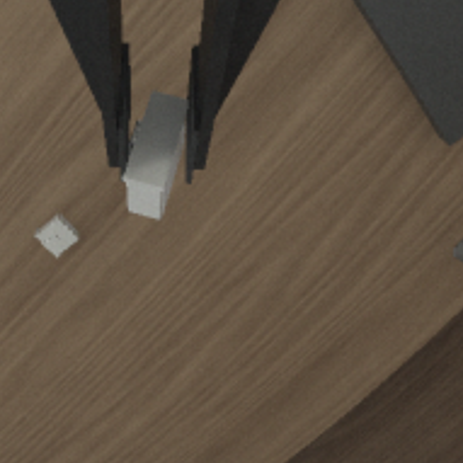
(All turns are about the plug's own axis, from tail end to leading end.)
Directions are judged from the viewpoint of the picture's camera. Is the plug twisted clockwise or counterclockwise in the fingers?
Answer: Clockwise

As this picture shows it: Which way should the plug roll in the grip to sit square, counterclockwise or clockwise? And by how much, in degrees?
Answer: Counterclockwise, 14 degrees

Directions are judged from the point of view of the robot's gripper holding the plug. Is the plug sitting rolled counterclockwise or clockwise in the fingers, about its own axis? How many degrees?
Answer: Clockwise, 14 degrees
